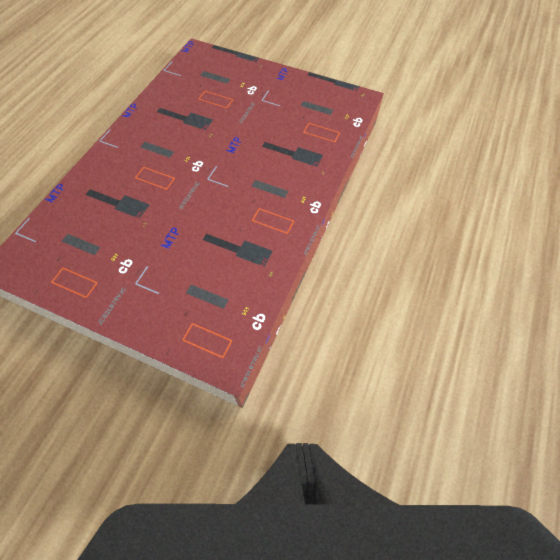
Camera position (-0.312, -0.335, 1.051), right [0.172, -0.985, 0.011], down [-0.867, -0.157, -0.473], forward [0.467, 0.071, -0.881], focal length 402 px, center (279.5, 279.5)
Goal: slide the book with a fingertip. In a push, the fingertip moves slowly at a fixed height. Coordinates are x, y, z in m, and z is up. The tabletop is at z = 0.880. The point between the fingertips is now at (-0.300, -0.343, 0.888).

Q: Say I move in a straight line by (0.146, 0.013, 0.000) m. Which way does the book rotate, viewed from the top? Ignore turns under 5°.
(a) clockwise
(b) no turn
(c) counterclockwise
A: c
